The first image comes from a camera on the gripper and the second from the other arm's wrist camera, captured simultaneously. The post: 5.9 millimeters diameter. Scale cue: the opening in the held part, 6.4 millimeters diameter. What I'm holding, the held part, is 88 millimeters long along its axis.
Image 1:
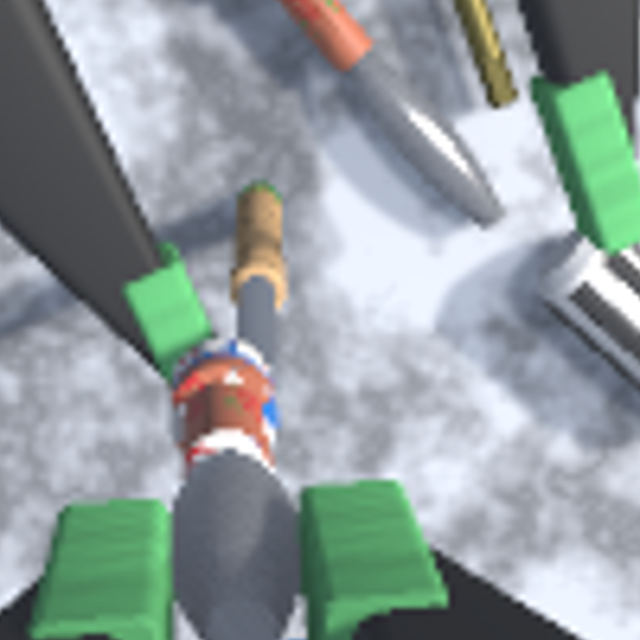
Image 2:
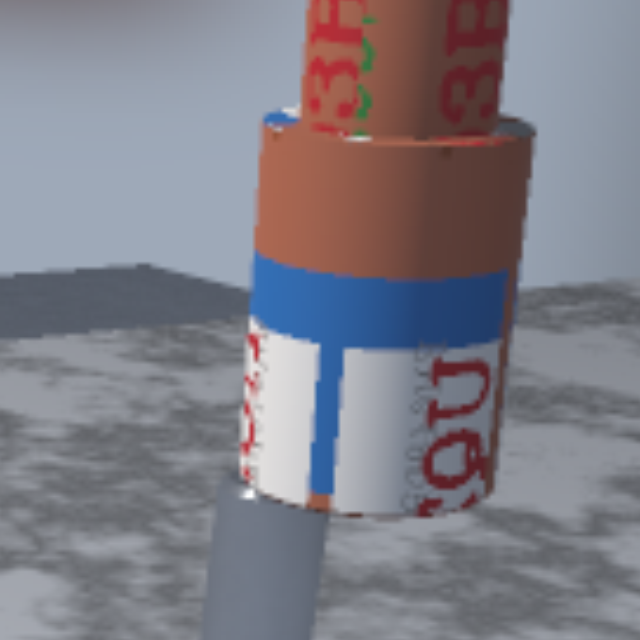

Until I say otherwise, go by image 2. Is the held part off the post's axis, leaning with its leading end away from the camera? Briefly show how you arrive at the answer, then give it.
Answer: If it were straight, the held part would be seen about 76° from end-on
It's seen about 73° from end-on
Its tail end leans 76 - 73 = 3° towards the camera, so its leading end points away from the camera
Final answer: yes
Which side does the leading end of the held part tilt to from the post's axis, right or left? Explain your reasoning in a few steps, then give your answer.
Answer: Leading end at (366, 480)
20 mm back along its center line: (401, 80)
If it were straight, that would be at (423, 79)
The difference has a component of 21.9 px left
At about 21.13 px/mm, that's 21.9 / 21.13 = 1.0 mm
Its tail end leans asin(1.0 / 20) = 3° that way, so its leading end points right
Final answer: right
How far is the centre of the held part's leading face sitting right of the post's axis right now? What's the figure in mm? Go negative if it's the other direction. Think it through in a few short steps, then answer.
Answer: Leading end at (366, 480), post at (275, 480)
Gap along the axis ≈ 0.6 mm
Pushed straight on, it lands at (364, 492)
Its miss has a component of 89.4 px right
Scale that way ≈ 19.55 px/mm
Offset = 89.4 / 19.55 = 4.6 mm
Final answer: 4.6
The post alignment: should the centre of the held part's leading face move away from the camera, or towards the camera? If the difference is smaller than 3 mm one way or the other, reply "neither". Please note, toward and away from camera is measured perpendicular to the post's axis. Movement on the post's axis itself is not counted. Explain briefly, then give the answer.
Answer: Image 2: leading end at (366, 480), post at (275, 480)
Image 1: leading end at (220, 386), post at (256, 384)
Let g be the gap along the axis, d the offset away from image 2's camera, and s the offset to the right in image 2
s ≈ 4.6 mm
In image 2 it looks 0.5 mm out along the axis: 0.97 g + 0.25 d = 0.5
In image 1 it looks 0.4 mm out along the axis: 0.27 g + 0.95 d + 0.14 s = 0.4
Solving: g = 0.6 mm, d = -0.4 mm
Final answer: neither
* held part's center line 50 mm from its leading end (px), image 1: (230, 494)
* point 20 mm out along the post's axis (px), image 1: (255, 430)
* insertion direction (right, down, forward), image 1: [-0.03, -0.24, 0.97]
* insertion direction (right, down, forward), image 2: [-0.07, 0.93, 0.36]
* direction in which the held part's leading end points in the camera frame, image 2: [0.00, 0.92, 0.40]
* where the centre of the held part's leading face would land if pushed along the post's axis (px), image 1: (220, 385)
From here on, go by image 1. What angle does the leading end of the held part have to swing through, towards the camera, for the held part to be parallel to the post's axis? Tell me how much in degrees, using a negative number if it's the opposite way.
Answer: 4
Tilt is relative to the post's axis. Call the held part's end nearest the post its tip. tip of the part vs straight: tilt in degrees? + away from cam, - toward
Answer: +4°
